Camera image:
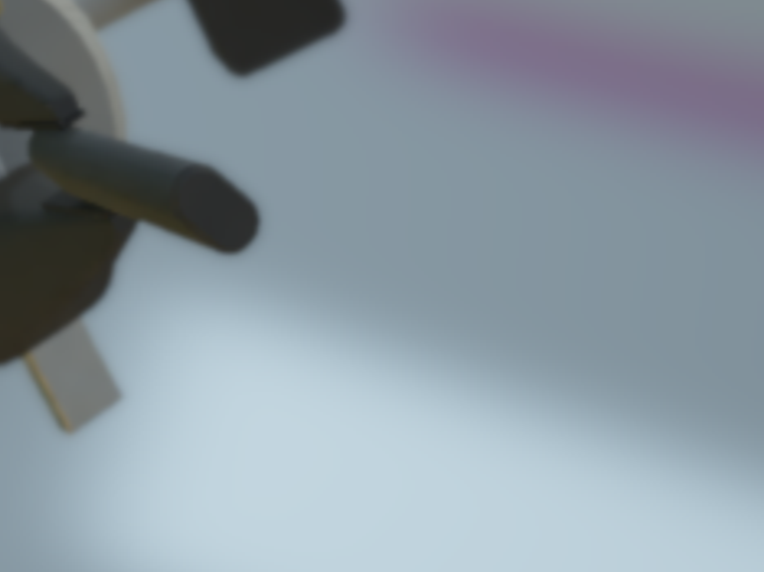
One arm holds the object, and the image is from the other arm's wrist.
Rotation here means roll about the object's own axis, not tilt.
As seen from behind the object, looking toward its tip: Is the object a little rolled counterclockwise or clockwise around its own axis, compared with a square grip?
clockwise
